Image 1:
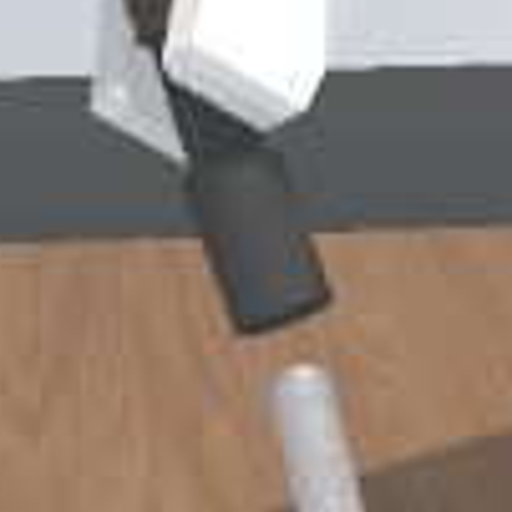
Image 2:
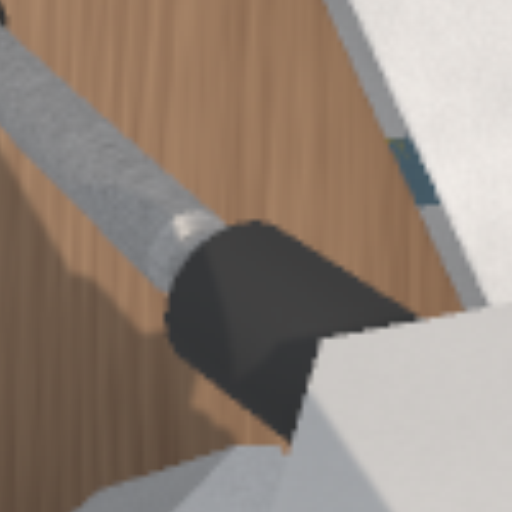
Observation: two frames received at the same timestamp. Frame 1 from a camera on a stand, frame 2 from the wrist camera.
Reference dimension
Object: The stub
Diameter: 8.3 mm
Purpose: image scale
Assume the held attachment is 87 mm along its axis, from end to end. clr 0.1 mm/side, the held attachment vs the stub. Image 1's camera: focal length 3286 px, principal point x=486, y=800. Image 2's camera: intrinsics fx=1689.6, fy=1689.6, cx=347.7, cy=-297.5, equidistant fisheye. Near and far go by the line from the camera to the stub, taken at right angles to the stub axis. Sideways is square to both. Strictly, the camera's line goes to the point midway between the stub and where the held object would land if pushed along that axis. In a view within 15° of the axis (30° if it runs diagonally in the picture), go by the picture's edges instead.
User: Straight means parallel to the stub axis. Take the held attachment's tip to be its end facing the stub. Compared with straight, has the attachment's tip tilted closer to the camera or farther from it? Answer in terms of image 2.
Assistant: Closer to the camera.

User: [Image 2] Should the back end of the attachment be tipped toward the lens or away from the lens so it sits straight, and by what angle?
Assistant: Toward the lens, 4°
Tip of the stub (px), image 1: x=296, y=370
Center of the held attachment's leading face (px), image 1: x=284, y=319
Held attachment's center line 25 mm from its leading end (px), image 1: x=220, y=139
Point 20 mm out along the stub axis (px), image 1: x=261, y=222
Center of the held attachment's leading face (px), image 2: x=232, y=295
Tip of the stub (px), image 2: x=196, y=260
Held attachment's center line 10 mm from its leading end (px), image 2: x=304, y=345
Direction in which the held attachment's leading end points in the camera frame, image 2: [-0.61, -0.15, 0.78]
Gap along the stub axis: 7 mm
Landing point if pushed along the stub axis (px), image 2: x=195, y=260
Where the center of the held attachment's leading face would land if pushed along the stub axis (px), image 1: x=297, y=370

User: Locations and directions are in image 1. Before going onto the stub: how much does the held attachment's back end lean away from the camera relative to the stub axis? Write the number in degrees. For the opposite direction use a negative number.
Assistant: -2

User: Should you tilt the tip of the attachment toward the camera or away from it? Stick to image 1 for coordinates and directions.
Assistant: toward
